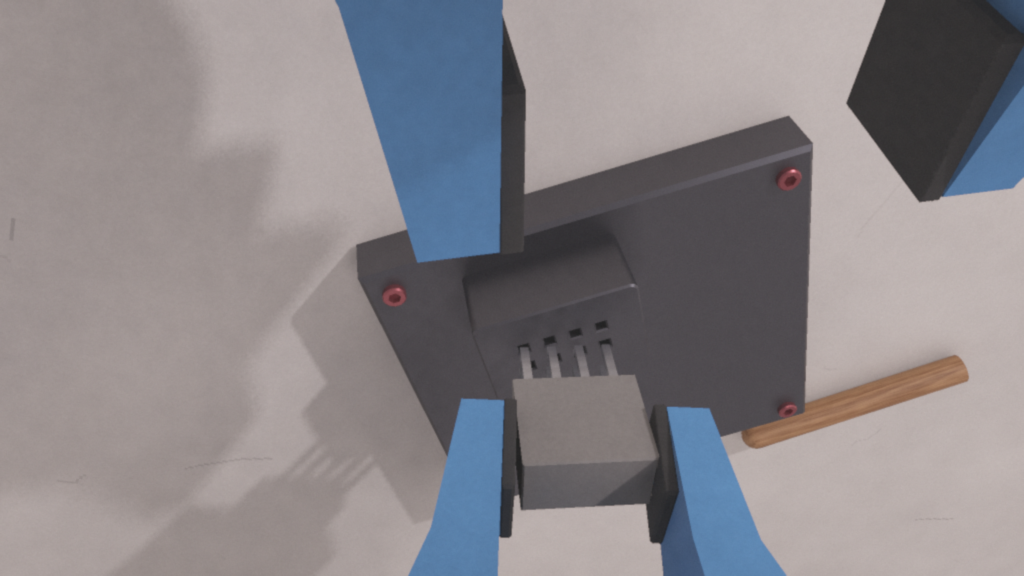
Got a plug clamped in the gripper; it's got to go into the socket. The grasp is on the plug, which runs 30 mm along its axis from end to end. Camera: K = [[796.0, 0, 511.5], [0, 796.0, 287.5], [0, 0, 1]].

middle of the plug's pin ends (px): (563, 359)
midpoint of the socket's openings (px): (564, 346)
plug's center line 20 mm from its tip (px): (579, 438)
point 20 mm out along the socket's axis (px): (590, 428)
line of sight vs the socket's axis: 47 degrees
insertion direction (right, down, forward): [-0.17, -0.65, 0.74]
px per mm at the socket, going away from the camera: 3.6
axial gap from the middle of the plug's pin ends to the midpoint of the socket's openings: 3 mm
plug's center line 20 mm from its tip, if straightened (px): (589, 443)
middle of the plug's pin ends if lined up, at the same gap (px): (568, 357)
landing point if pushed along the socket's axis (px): (560, 348)
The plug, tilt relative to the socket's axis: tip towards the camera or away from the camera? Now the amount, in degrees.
6 degrees away
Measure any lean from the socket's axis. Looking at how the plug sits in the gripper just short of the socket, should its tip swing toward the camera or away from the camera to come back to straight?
Its tip should swing 6° toward the camera.
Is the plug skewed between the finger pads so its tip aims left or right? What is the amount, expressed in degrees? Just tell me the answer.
6 degrees left
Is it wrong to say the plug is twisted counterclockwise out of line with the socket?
Yes
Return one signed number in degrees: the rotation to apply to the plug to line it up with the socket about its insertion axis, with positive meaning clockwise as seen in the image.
-15
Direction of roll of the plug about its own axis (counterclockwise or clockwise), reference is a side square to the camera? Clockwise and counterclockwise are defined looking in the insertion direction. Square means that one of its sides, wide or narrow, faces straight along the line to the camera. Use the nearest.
clockwise
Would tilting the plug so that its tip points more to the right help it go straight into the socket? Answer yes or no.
no
